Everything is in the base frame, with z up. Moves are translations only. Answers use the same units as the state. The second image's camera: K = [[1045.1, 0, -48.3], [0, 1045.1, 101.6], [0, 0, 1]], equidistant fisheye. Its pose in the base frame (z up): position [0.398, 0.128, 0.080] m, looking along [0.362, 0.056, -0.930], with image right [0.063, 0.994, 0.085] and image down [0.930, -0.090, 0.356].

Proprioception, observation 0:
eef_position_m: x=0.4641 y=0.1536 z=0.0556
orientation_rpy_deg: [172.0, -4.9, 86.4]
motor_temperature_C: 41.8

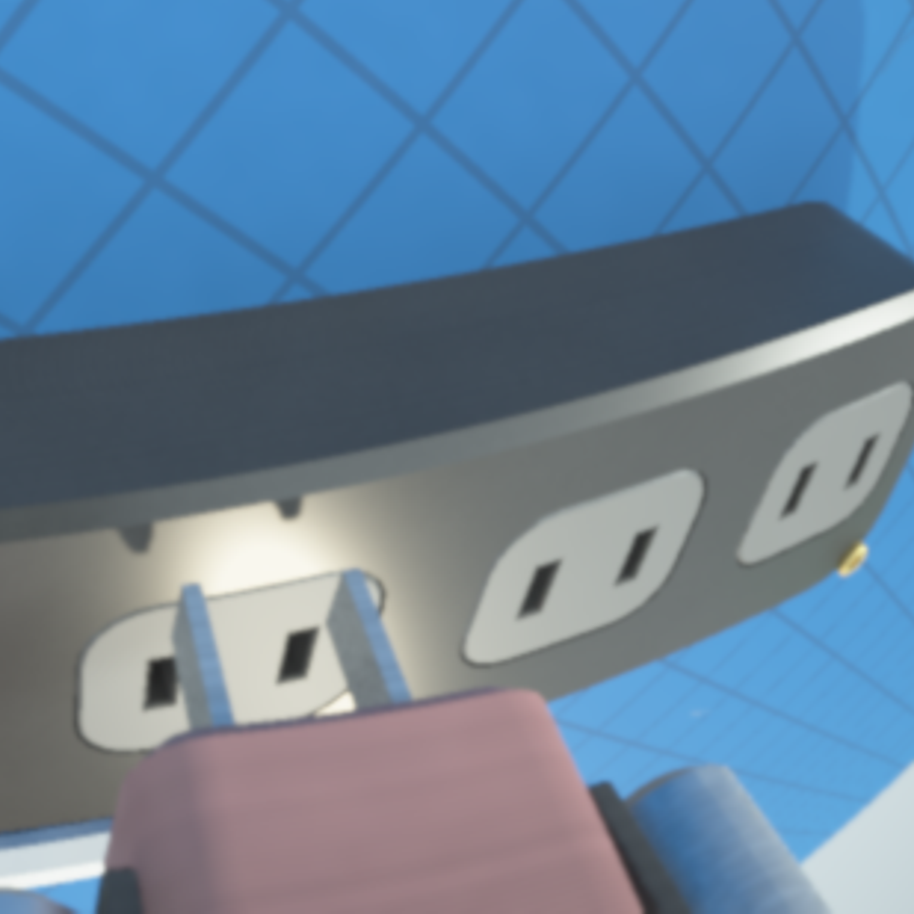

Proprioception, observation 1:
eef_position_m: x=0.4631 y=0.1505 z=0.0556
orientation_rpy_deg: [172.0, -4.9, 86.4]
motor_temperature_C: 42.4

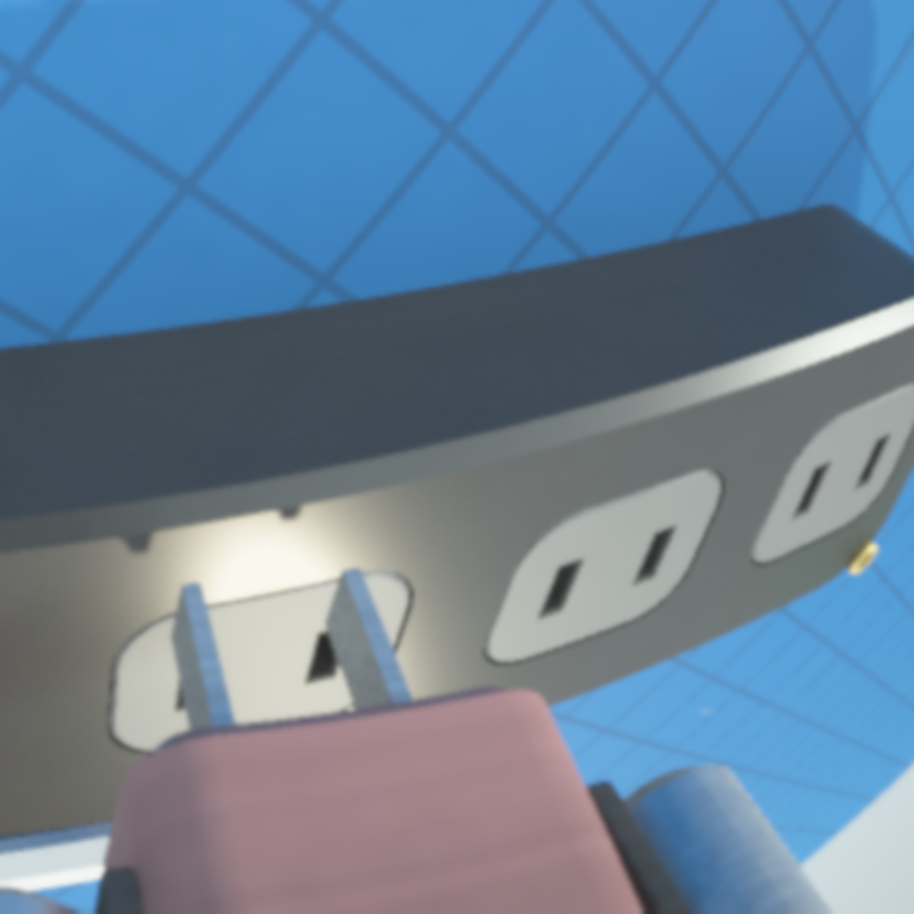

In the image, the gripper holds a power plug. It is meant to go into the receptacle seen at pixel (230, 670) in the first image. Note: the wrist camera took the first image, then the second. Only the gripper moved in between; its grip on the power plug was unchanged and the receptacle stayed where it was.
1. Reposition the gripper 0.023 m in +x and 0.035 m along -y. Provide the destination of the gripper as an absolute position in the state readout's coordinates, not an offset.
x=0.4861 y=0.1155 z=0.0556
